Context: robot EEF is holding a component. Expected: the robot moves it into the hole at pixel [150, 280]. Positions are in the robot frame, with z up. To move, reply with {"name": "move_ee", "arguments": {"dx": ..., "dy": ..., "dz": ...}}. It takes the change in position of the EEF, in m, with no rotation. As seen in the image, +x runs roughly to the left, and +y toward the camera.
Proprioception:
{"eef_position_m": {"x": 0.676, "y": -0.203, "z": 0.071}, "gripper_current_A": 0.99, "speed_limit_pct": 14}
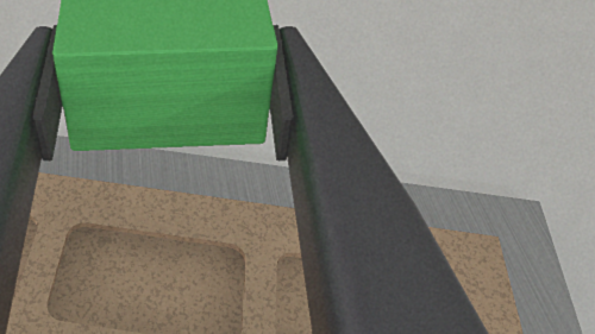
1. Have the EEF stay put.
{"name": "move_ee", "arguments": {"dx": 0.000, "dy": 0.000, "dz": 0.000}}

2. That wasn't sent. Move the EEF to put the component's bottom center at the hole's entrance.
{"name": "move_ee", "arguments": {"dx": 0.001, "dy": 0.013, "dz": -0.045}}
